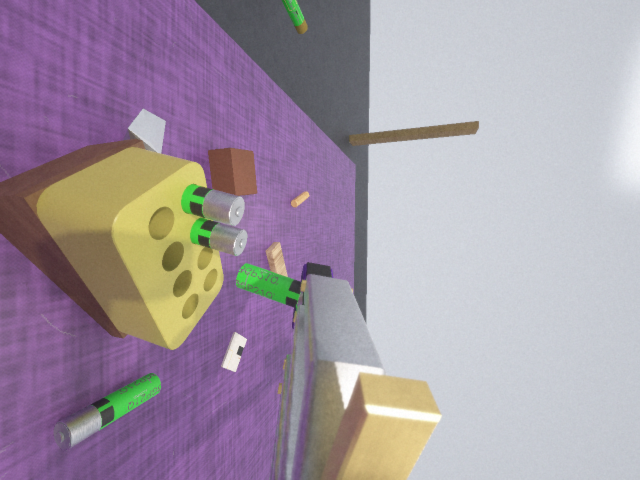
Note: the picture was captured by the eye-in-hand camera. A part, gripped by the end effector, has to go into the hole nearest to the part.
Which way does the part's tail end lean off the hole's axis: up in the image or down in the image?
Down

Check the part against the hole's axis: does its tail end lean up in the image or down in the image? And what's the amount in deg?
Down, 2°
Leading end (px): (242, 275)
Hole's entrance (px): (205, 257)
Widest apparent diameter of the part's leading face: 26 px
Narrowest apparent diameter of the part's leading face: 10 px
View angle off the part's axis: 68°
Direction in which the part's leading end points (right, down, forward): [-0.94, -0.29, 0.17]
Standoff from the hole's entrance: 24.7 mm
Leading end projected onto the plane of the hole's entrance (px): (203, 263)
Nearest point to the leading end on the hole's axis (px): (244, 269)
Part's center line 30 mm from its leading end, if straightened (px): (292, 290)
